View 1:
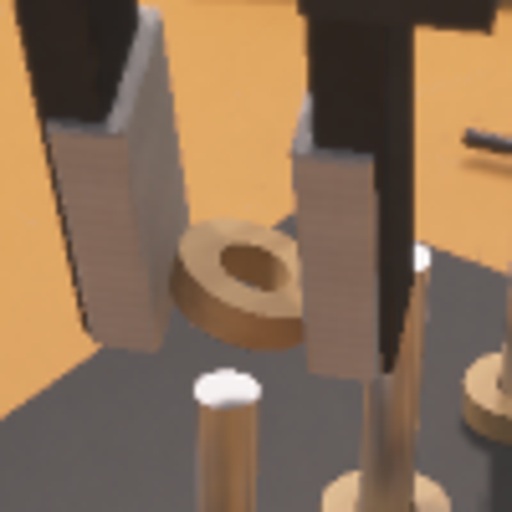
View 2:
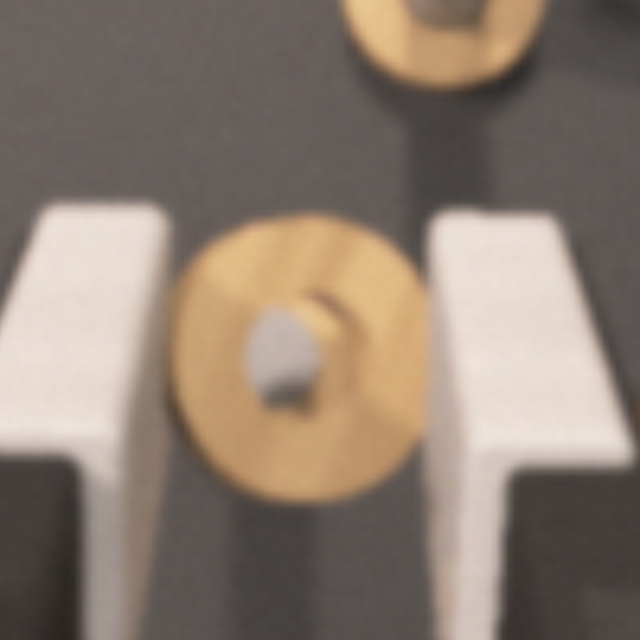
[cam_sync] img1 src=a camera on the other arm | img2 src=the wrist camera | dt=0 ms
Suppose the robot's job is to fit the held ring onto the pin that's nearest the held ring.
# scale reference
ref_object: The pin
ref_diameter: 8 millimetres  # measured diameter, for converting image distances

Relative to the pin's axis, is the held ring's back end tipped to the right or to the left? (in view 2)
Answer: right

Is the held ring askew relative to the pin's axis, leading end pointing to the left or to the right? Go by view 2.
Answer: left

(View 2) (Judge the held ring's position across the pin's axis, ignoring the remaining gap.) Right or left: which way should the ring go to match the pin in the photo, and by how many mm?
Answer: Left, 1.6 mm

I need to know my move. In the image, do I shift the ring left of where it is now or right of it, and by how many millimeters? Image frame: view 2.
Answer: Left of it, 1.6 mm
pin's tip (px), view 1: (226, 389)
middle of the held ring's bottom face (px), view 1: (240, 302)
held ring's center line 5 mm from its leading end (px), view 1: (253, 269)
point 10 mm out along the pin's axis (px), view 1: (227, 322)
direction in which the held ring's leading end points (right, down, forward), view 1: [-0.29, 0.71, 0.64]
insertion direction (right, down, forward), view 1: [0.02, 0.78, 0.62]
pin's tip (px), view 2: (265, 359)
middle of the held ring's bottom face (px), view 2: (286, 360)
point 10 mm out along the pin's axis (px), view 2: (263, 358)
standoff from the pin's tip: 13.3 mm
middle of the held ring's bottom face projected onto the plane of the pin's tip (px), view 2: (287, 361)
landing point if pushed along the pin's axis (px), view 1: (239, 392)
